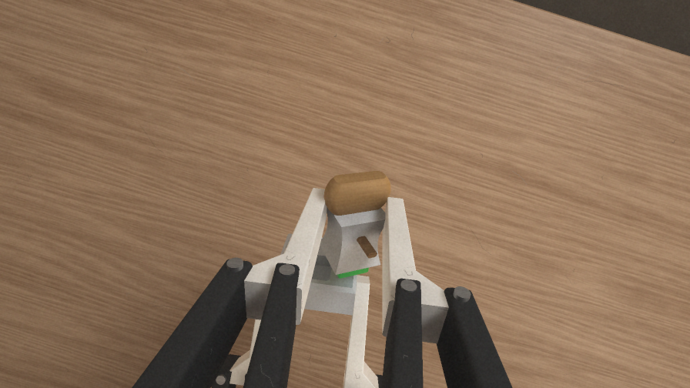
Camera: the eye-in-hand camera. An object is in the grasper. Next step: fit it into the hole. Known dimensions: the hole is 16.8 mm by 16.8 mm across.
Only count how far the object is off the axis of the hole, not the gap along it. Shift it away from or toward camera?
Away

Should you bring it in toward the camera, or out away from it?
Out away from it

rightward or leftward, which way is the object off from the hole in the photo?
rightward

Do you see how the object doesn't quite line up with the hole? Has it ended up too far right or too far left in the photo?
It's ended up too far right.

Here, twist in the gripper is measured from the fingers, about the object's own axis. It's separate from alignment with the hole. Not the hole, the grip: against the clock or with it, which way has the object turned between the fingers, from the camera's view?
against

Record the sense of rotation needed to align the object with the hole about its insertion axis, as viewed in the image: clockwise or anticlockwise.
clockwise

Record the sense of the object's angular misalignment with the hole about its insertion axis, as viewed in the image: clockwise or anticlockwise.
anticlockwise
